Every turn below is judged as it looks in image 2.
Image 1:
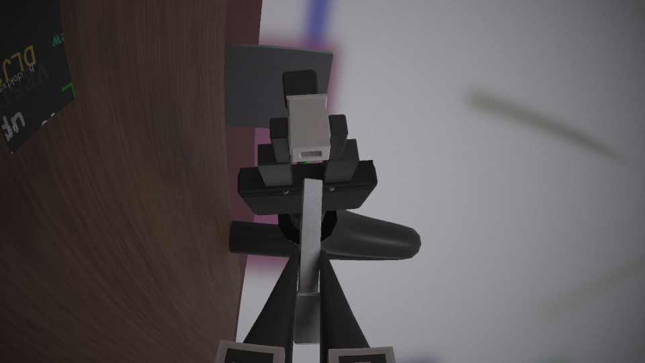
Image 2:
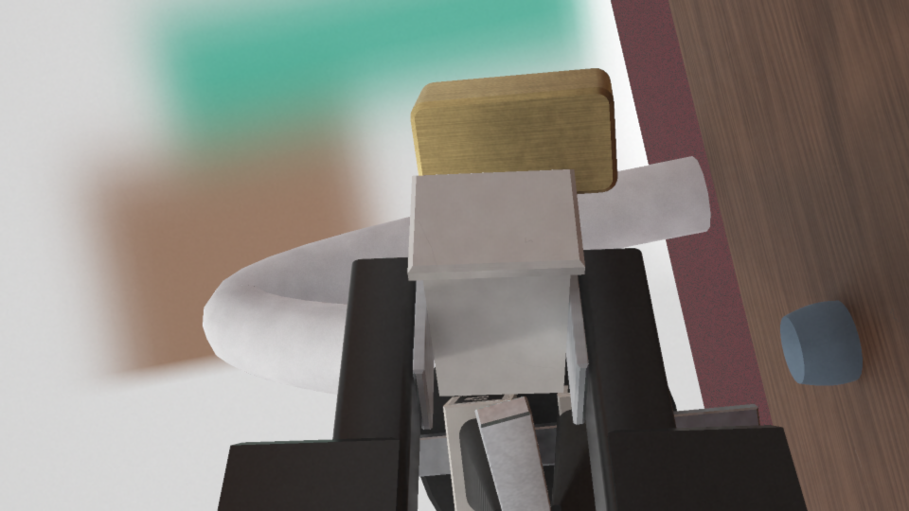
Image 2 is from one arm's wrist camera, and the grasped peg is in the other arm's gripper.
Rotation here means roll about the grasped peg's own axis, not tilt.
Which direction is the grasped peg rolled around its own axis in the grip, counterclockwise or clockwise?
counterclockwise
